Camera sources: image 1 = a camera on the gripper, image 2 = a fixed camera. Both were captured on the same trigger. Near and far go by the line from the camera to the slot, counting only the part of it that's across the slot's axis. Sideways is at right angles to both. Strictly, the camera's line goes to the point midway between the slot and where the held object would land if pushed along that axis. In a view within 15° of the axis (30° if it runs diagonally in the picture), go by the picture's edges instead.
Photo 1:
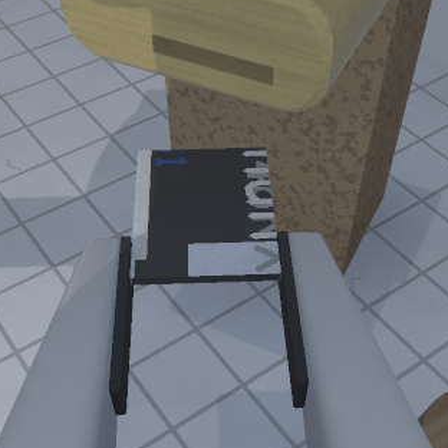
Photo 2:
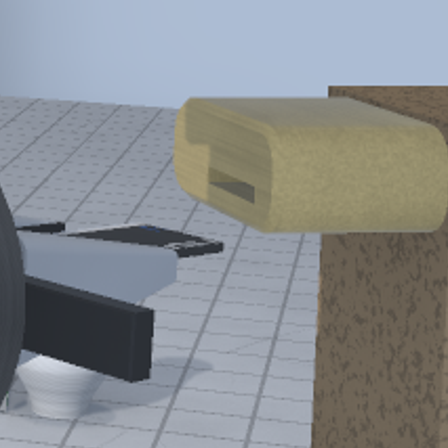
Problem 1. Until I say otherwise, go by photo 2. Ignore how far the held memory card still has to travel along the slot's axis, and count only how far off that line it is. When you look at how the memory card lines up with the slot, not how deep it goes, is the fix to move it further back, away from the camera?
Yes

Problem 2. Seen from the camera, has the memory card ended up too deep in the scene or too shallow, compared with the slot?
Too shallow

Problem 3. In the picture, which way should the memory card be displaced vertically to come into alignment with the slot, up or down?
Up

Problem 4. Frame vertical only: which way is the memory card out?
Toward the bottom

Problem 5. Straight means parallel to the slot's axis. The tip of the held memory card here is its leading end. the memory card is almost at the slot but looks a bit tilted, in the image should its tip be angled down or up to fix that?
its tip should be angled down.

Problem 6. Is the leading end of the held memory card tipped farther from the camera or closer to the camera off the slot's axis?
farther
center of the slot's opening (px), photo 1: [211, 59]
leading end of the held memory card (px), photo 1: [201, 152]
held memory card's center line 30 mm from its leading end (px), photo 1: [205, 270]
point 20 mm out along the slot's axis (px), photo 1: [158, 118]
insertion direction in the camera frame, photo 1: [0.44, -0.72, 0.54]
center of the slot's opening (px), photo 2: [230, 184]
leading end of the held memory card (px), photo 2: [180, 236]
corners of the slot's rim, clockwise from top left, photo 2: [208, 165], [254, 186], [254, 204], [207, 182]
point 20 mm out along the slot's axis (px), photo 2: [146, 185]
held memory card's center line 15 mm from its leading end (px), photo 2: [136, 242]
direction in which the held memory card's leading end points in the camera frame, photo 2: [0.76, 0.01, 0.65]
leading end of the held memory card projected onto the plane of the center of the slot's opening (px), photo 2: [236, 236]
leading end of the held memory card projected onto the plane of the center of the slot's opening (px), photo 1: [232, 113]
